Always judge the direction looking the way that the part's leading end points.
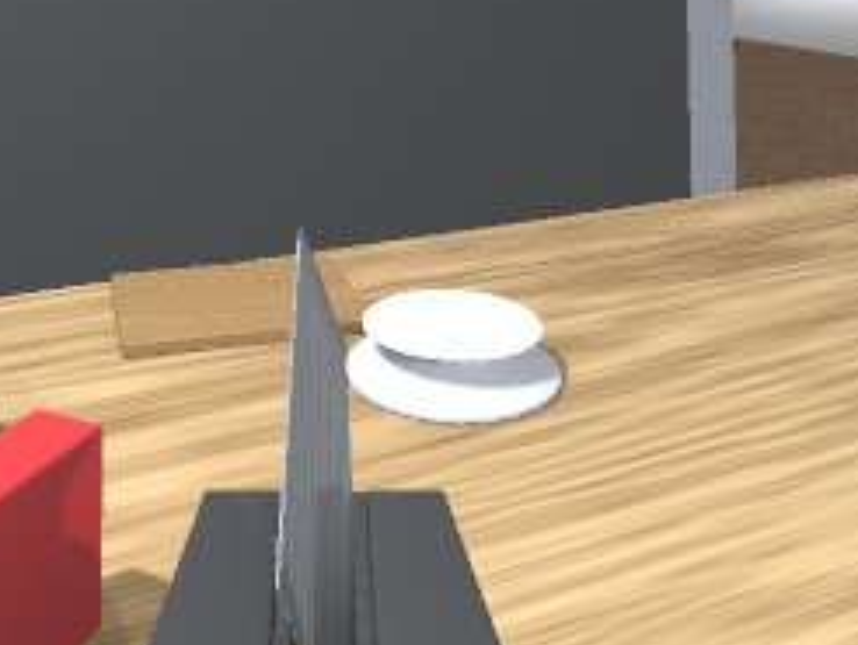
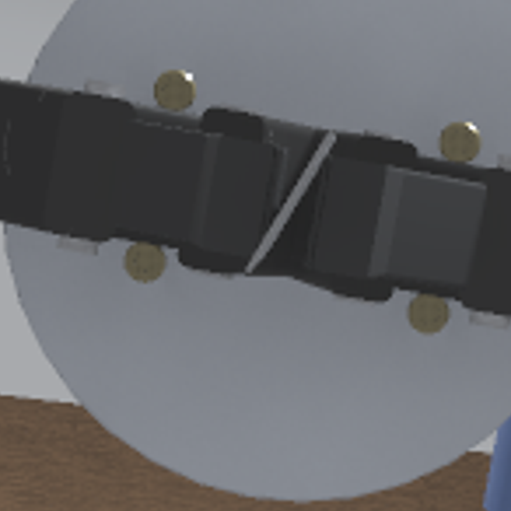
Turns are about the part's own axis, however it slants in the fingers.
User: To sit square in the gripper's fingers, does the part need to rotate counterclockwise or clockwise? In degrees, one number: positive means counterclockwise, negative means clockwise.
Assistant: -21

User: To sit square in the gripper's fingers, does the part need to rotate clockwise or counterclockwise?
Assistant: Clockwise
